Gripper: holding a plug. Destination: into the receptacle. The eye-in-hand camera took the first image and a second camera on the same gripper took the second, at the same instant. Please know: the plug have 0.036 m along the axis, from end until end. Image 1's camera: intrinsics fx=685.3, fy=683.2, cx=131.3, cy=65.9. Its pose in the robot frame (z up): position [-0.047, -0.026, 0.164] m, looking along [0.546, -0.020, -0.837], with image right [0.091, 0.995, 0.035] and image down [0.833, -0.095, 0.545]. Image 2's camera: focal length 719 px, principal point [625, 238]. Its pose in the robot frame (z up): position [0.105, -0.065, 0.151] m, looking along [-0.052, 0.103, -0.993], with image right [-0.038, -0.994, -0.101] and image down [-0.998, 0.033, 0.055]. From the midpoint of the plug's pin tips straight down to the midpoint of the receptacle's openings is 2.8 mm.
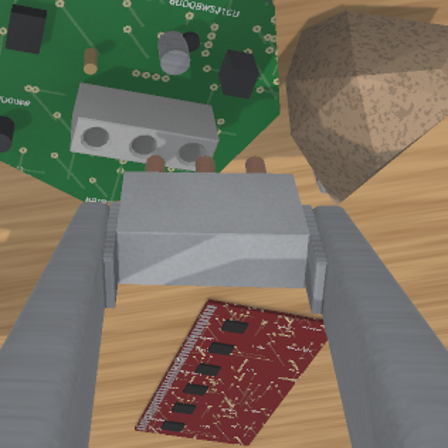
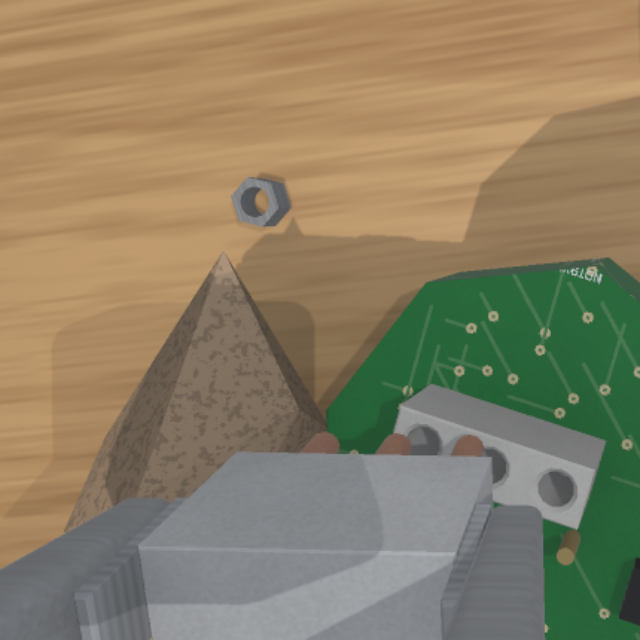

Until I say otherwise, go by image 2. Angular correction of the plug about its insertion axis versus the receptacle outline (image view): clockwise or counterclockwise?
clockwise
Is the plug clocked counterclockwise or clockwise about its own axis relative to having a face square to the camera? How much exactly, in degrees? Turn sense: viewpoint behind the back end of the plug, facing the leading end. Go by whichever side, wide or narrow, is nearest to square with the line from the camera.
Counterclockwise, 32°
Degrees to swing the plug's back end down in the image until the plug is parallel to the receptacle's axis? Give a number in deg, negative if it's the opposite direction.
-10
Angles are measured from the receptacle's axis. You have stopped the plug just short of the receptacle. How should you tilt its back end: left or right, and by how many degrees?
Left, 5°
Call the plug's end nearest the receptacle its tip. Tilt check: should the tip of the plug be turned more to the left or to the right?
right
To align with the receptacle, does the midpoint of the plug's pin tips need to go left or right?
Right
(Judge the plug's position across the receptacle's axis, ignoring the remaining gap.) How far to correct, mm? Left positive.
-14.4 mm
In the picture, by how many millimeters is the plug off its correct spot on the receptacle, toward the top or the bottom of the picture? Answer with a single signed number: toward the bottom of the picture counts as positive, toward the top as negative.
-4.2 mm
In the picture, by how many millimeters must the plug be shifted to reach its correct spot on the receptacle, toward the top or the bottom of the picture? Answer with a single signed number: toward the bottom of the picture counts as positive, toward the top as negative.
+4.2 mm
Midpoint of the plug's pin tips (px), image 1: [205, 163]
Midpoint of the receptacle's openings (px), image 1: [144, 146]
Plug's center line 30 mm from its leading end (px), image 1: [210, 242]
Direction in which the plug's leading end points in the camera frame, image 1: [0.06, -0.40, 0.91]
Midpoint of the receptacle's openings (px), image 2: [487, 468]
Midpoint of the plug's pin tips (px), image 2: [397, 446]
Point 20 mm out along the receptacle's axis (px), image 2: [446, 521]
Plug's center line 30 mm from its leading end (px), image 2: [321, 566]
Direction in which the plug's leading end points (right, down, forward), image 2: [0.01, -0.22, 0.98]
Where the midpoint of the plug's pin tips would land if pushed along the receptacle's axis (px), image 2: [404, 440]
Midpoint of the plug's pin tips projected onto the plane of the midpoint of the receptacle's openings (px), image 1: [203, 156]
